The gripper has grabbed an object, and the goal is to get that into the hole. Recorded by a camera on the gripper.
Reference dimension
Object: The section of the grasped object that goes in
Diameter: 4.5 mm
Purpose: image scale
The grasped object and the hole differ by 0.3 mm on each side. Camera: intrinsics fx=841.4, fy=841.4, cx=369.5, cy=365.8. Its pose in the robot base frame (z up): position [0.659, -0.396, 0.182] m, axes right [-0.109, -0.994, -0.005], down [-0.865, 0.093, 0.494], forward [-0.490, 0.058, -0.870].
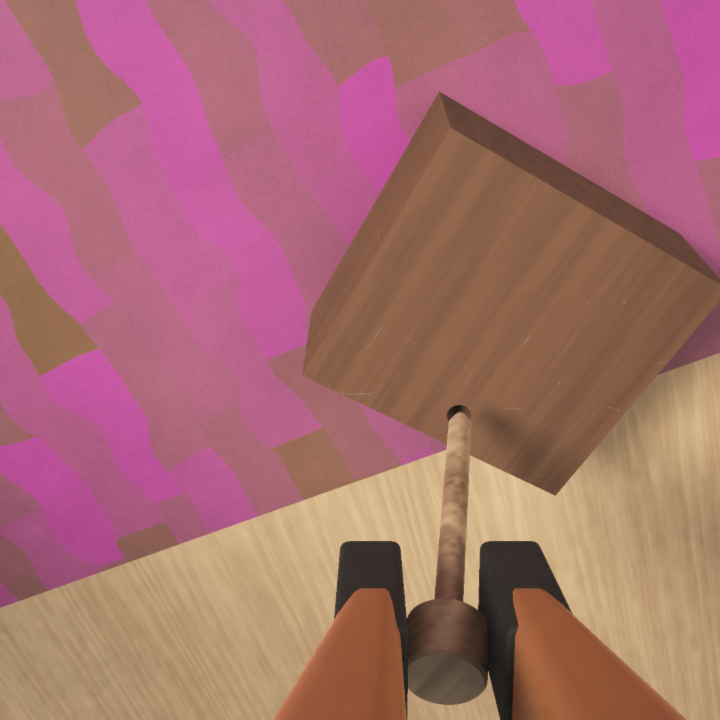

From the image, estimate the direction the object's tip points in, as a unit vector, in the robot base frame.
[0.07, -0.13, -0.99]
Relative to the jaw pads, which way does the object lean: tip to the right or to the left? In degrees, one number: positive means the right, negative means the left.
7
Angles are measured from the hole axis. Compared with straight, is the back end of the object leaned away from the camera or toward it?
Away from the camera
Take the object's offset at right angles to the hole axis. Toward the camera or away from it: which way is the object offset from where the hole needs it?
Toward
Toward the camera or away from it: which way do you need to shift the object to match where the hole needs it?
Away
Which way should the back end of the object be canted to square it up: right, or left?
It should be canted right.
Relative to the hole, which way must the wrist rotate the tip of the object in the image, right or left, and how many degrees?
Left, 8 degrees
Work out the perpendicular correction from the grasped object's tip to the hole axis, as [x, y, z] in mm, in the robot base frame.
[-5.7, -0.1, 0.0]
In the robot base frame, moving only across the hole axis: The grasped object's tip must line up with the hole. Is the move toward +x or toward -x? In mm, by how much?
-x, 6 mm
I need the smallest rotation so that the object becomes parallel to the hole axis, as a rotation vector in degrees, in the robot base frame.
[7, 4, 0]
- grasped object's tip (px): (460, 416)
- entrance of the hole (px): (458, 415)
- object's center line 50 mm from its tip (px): (447, 616)
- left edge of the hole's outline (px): (446, 417)
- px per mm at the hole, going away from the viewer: 3.9
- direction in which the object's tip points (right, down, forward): [0.13, -0.56, 0.82]
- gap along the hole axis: 9 mm
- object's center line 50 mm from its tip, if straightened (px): (490, 599)
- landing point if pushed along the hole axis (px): (456, 392)
